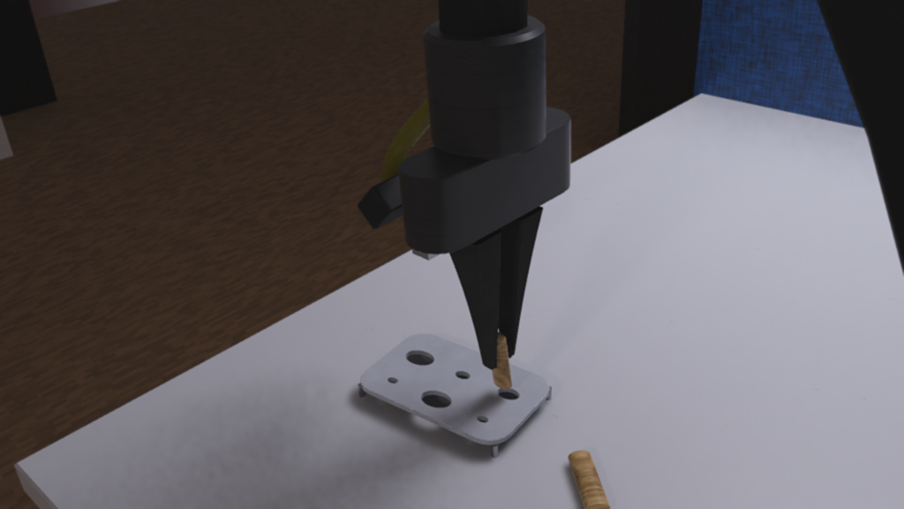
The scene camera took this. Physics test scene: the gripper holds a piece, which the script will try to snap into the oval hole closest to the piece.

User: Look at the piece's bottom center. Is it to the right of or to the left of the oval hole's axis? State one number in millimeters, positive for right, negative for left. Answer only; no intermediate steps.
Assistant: -4.0
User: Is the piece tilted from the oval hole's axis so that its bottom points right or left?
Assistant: right
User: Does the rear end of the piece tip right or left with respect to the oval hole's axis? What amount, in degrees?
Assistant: left, 5 degrees
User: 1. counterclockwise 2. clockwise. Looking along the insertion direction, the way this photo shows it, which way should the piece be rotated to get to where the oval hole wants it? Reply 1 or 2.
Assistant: 1
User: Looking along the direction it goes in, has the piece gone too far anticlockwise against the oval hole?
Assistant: No
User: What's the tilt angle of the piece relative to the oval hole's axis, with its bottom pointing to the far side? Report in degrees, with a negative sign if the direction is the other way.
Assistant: 13
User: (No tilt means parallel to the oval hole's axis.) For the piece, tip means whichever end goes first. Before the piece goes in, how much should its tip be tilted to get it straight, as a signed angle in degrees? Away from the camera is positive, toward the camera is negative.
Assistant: -13°
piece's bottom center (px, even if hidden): (502, 383)
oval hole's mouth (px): (508, 393)
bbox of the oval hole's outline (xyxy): [497, 387, 519, 399]
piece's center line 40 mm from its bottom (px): (497, 348)
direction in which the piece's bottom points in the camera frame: [0.13, 0.73, 0.66]
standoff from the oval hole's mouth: 9.2 mm
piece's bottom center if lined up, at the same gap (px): (508, 384)
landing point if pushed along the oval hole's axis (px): (503, 392)
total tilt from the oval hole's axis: 13 degrees
